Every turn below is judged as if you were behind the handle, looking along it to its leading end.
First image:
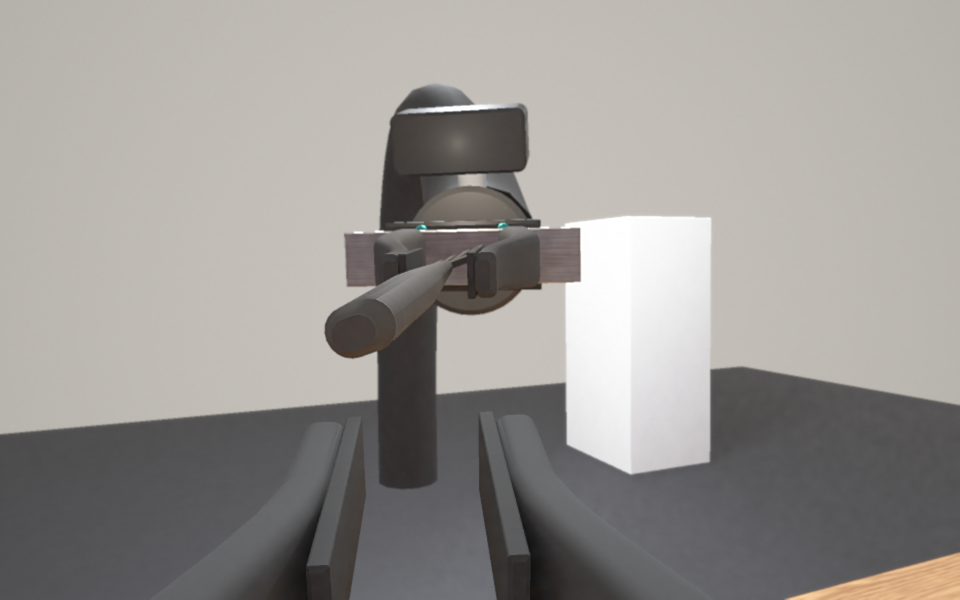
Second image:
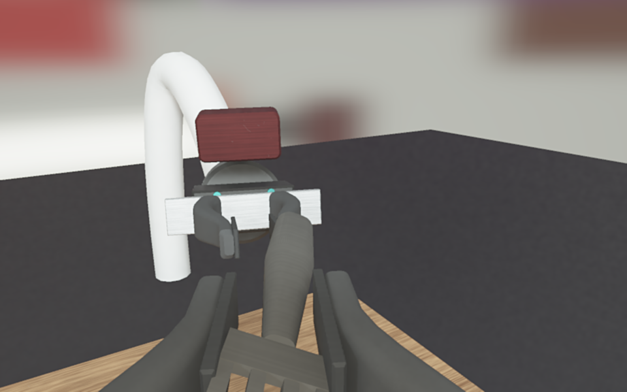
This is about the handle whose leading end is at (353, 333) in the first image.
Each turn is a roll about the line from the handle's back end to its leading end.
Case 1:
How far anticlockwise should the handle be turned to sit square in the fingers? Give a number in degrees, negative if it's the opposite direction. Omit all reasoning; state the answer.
+19
